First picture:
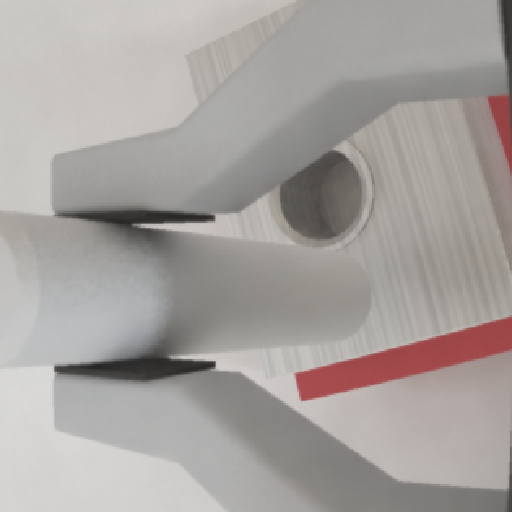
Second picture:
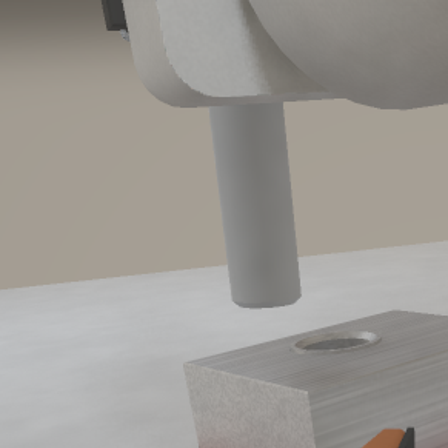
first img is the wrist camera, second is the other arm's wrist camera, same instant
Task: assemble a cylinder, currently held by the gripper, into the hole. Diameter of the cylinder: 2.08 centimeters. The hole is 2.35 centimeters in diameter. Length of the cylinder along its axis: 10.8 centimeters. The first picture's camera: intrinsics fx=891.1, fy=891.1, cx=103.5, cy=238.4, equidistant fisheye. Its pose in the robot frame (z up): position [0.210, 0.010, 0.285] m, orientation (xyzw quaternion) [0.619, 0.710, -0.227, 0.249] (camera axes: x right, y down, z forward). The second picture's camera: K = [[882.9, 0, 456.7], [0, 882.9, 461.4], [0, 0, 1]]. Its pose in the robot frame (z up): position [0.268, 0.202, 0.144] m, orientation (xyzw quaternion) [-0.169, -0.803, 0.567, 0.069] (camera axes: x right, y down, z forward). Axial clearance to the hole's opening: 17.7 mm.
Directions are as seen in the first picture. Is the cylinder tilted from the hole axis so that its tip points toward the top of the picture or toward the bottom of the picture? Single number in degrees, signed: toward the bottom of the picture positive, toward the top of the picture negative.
2.7

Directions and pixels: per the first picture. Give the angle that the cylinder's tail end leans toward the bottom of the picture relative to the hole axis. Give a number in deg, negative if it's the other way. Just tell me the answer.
-2.7

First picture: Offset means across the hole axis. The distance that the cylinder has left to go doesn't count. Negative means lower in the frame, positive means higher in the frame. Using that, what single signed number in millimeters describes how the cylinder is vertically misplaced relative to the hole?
-24.4 mm

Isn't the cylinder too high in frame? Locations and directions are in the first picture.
No

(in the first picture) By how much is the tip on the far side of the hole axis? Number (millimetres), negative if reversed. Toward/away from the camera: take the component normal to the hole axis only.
-13.3

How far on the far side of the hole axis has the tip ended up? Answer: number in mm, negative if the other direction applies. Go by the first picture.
-13.3
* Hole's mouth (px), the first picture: (316, 193)
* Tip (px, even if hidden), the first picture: (332, 296)
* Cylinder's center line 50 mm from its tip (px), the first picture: (215, 294)
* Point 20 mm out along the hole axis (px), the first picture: (279, 188)
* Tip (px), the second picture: (267, 303)
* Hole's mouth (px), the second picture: (336, 340)
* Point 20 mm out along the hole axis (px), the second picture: (328, 280)
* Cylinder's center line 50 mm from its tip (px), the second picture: (248, 128)
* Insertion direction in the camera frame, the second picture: [0.08, 0.93, 0.35]
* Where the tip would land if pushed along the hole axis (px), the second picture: (276, 360)
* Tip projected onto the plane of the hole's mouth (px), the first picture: (362, 293)
